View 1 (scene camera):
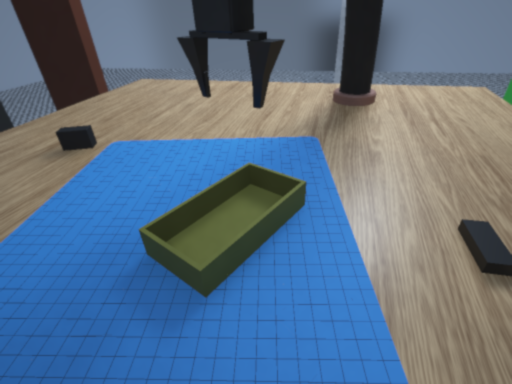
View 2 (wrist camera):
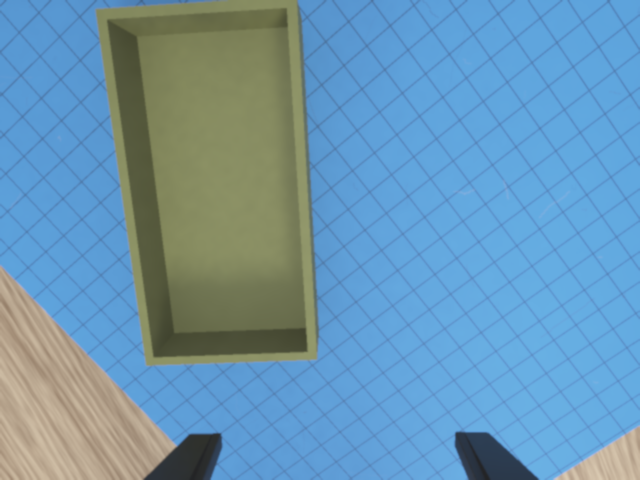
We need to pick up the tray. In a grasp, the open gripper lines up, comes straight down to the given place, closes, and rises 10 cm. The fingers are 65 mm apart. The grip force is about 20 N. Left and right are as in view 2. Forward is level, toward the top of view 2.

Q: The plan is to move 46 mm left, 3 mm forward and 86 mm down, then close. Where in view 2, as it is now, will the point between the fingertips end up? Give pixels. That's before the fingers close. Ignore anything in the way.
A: (238, 314)

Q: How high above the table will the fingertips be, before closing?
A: 18 mm

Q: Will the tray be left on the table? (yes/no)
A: yes
